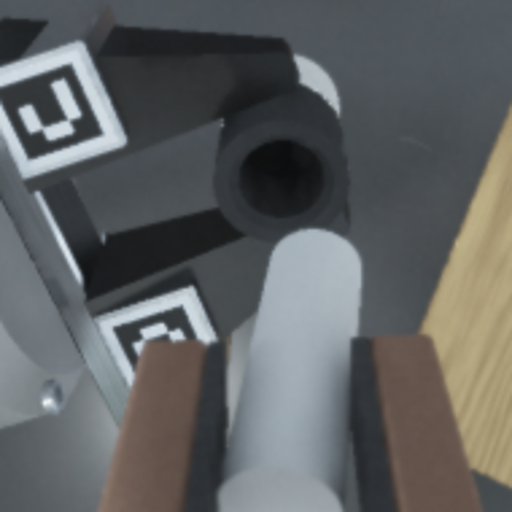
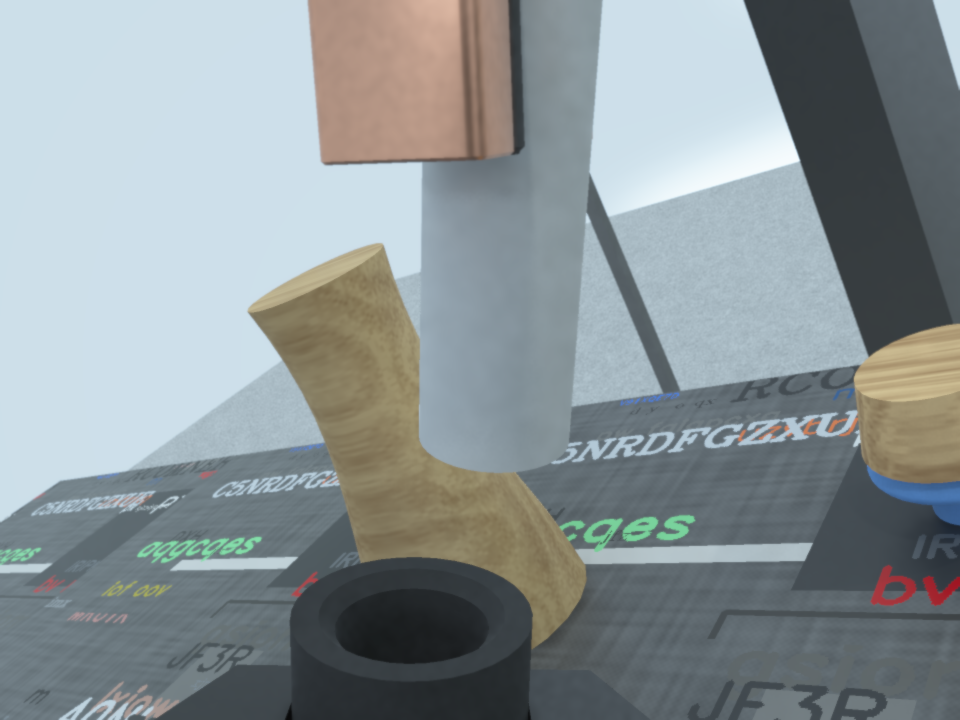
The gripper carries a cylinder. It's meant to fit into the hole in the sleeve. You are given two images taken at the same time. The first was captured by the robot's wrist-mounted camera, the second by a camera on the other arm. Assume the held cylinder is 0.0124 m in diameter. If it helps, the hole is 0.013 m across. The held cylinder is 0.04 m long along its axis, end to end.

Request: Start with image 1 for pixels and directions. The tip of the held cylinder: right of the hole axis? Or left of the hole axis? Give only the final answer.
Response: right

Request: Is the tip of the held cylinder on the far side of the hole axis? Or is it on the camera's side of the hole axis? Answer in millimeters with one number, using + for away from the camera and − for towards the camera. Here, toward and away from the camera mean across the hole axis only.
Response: 5

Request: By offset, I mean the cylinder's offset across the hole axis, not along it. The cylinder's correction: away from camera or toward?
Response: Toward the camera.

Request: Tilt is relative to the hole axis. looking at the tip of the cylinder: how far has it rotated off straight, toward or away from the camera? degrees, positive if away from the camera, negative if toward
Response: -2.4°

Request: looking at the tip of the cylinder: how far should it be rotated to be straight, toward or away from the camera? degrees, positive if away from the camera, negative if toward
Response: +2.4°
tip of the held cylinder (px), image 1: (315, 268)
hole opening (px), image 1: (281, 183)
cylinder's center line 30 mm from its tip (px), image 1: (290, 436)
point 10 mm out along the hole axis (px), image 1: (281, 217)
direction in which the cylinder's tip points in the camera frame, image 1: [0.08, -0.37, 0.93]
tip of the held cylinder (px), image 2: (493, 436)
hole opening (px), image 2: (412, 611)
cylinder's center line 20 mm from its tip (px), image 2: (504, 197)
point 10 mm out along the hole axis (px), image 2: (413, 501)
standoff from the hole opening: 15 mm
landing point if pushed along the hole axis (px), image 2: (488, 597)
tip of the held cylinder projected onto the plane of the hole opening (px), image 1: (312, 214)
